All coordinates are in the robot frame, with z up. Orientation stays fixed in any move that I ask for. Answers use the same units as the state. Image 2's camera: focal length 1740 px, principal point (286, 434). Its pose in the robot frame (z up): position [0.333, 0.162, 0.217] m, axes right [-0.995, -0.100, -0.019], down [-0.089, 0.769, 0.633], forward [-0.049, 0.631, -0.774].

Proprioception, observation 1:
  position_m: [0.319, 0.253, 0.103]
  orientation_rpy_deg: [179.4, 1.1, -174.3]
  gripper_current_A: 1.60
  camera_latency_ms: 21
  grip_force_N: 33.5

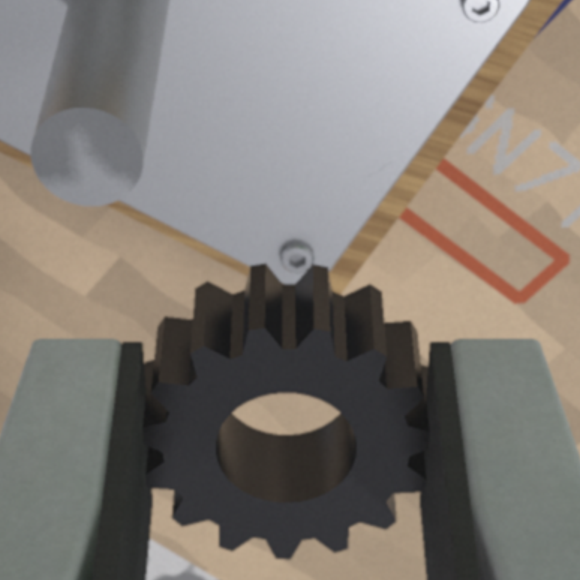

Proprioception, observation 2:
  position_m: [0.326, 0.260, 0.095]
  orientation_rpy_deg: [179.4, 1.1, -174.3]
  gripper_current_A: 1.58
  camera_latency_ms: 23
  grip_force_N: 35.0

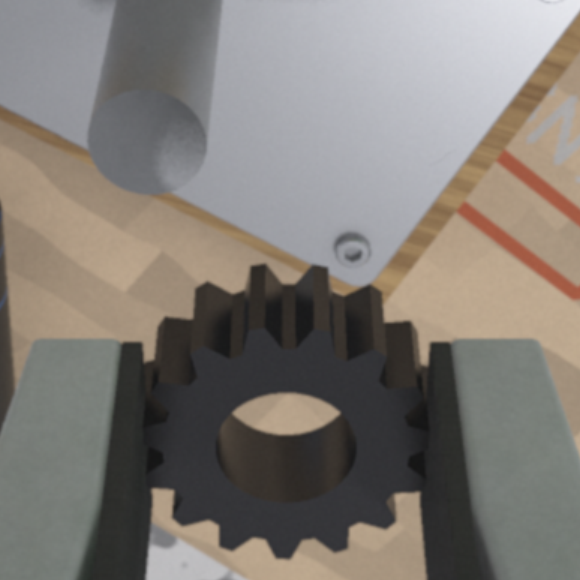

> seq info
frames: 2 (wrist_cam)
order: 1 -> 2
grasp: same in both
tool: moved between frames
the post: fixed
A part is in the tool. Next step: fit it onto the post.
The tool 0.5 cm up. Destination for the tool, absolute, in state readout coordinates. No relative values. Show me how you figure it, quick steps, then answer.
Now at [0.326, 0.260, 0.095]
Move by [0.000, 0.000, 0.005]
x: 0.326 + 0.000 = 0.326
y: 0.260 + 0.000 = 0.260
z: 0.095 + 0.005 = 0.100
So: [0.326, 0.260, 0.100]
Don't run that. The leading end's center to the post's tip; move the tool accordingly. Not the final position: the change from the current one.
[0.015, -0.008, -0.027]
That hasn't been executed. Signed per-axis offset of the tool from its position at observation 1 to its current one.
[0.007, 0.007, -0.008]
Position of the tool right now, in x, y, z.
[0.326, 0.260, 0.095]
